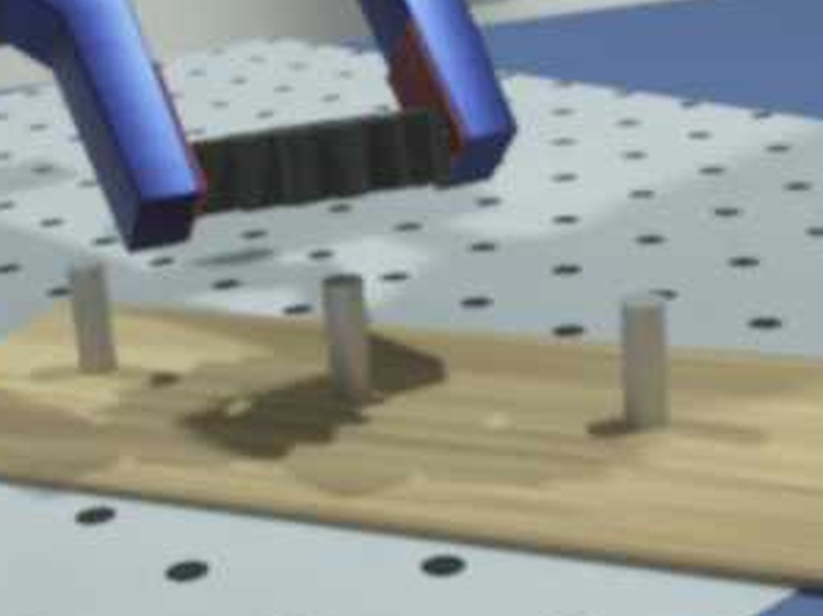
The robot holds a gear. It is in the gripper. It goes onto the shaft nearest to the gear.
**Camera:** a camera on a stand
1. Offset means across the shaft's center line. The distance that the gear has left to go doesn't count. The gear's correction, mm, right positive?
2.7 mm
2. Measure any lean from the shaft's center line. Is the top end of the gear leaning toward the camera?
No
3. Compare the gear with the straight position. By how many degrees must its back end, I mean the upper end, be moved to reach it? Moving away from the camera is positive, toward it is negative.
-11°
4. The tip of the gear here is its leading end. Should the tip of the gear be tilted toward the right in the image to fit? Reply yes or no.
no
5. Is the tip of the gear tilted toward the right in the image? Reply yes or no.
yes
